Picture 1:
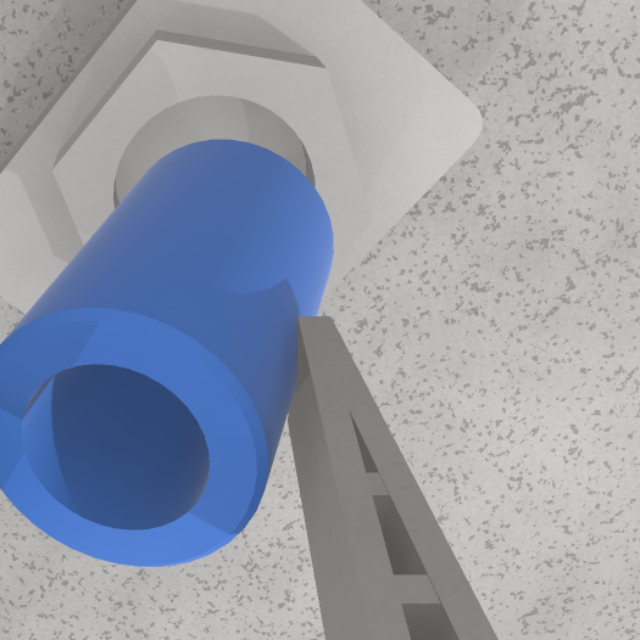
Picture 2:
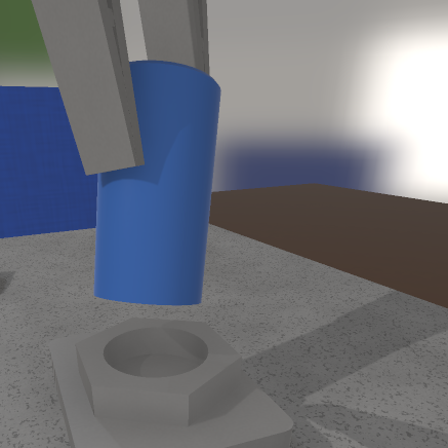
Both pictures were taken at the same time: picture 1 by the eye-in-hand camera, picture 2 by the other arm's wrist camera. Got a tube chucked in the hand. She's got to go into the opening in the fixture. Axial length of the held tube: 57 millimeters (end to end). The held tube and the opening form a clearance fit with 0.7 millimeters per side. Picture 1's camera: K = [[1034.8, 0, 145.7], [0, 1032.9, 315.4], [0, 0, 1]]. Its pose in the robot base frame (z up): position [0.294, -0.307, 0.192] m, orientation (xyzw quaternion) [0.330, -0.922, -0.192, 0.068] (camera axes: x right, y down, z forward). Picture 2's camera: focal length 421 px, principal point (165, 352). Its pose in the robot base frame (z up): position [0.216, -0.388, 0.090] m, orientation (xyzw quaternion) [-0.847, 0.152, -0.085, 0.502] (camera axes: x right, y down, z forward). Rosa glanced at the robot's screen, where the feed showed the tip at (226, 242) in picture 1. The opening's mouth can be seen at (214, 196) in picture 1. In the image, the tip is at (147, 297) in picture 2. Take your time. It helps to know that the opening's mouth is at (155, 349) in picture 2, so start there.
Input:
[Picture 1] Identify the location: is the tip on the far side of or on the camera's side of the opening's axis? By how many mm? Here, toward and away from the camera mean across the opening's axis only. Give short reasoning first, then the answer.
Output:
Picture 1: tip at (226, 242), opening at (214, 196)
Picture 2: tip at (147, 297), opening at (155, 349)
Let g be the gap along the axis, d the offset away from picture 1's camera, and s the offset to the right in picture 1
s ≈ 0.5 mm
In picture 1 it looks 7.2 mm out along the axis: 0.3 g + 0.95 d = 7.2
In picture 2 it looks 15.6 mm out along the axis: 0.88 g + 0.16 d - 0.45 s = 15.6
Solving: g = 17.6 mm, d = 2.0 mm
Answer: far side, 2.0 mm
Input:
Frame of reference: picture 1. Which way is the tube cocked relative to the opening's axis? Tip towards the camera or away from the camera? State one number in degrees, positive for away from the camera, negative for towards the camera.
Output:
0
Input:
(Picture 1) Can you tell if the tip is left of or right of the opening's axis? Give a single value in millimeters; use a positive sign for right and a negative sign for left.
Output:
0.5
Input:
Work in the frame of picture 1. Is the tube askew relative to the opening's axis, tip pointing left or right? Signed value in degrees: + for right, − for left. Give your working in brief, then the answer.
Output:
Tip at (226, 242)
50 mm back along its center line: (133, 414)
If it were straight, that would be at (258, 397)
The difference has a component of 127.7 px left
At about 9.18 px/mm, that's 127.7 / 9.18 = 13.9 mm
Its rear end leans asin(13.9 / 50) = 16° that way, so its tip points right
Answer: 16
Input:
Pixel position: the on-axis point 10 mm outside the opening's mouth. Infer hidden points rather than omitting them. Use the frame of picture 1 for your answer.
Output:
(218, 214)
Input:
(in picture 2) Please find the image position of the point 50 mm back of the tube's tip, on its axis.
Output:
(159, 114)
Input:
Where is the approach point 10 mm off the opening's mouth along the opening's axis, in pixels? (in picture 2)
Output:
(155, 321)
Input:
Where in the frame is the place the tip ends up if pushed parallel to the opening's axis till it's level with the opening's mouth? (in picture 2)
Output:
(149, 349)
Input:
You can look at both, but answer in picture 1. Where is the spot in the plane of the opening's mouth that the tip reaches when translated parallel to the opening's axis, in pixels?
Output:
(219, 206)
